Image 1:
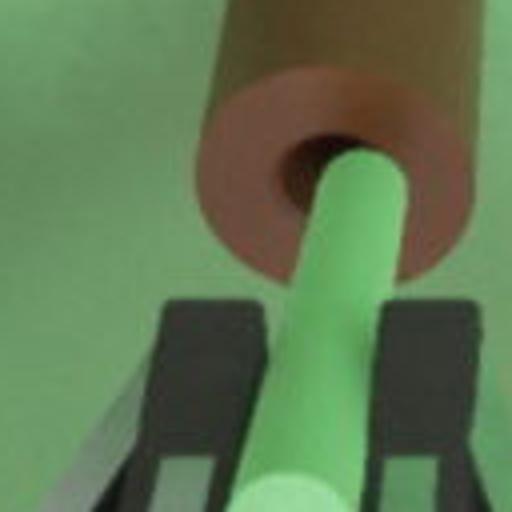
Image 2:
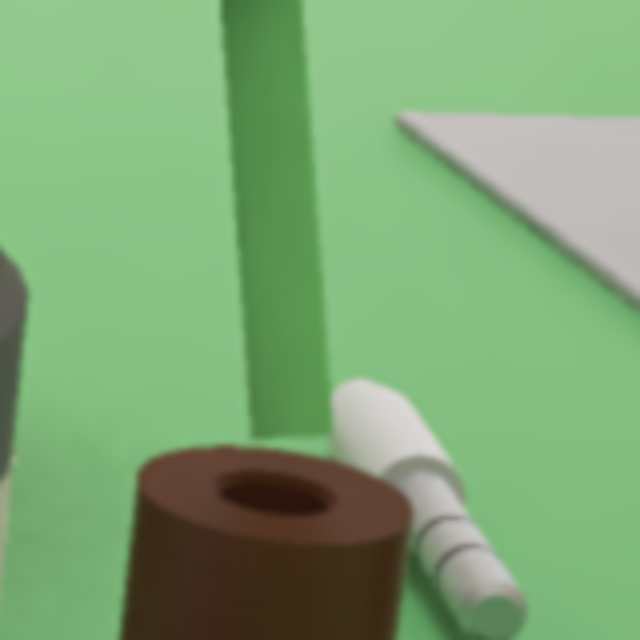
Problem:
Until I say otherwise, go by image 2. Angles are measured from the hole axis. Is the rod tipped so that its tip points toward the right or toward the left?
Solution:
Its tip points toward the right.

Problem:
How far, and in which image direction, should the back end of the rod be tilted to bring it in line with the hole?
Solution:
11° to the right

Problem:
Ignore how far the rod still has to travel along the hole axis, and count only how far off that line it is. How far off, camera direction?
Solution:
3.0 mm too far from the camera.

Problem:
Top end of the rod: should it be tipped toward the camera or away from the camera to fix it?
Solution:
toward

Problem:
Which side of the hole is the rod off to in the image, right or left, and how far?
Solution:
Right, 0.9 mm

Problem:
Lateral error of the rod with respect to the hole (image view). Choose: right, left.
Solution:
Right
